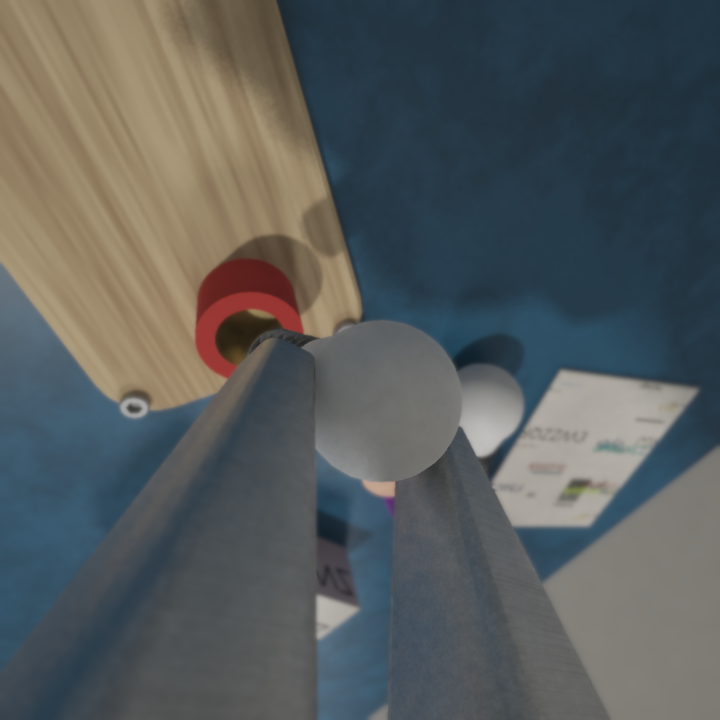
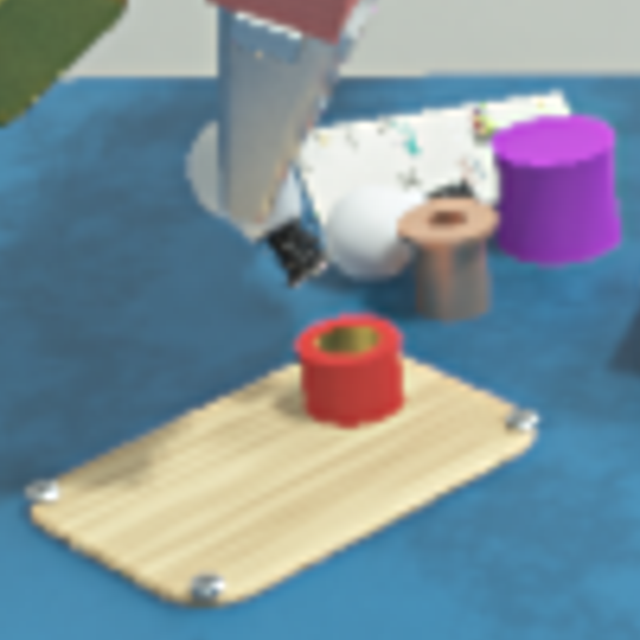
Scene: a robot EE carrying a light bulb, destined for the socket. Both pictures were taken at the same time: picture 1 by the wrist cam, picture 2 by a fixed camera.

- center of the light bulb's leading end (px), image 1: (274, 362)
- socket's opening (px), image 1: (250, 339)
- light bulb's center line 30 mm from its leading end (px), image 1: (408, 410)
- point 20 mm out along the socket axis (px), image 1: (257, 407)
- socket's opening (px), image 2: (347, 340)
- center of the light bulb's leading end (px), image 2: (311, 274)
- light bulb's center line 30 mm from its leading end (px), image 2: (228, 146)
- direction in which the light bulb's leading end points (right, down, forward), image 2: [0.54, 0.83, 0.15]
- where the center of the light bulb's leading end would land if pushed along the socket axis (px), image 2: (319, 340)
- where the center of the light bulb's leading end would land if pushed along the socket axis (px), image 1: (267, 317)

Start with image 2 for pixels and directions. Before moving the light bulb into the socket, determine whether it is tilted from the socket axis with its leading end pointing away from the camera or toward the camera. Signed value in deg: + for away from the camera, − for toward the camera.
-23.0

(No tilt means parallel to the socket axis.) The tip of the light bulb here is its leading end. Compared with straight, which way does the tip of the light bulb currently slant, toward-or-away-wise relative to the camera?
Toward the camera

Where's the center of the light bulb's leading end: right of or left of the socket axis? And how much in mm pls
left, 5.7 mm

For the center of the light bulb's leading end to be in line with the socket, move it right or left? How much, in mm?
right, 5.7 mm

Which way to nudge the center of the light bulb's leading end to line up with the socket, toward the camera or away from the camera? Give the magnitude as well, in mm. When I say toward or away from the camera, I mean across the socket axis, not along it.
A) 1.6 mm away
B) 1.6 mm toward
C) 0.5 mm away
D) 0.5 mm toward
B

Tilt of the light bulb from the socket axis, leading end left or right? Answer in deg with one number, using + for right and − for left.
26.8
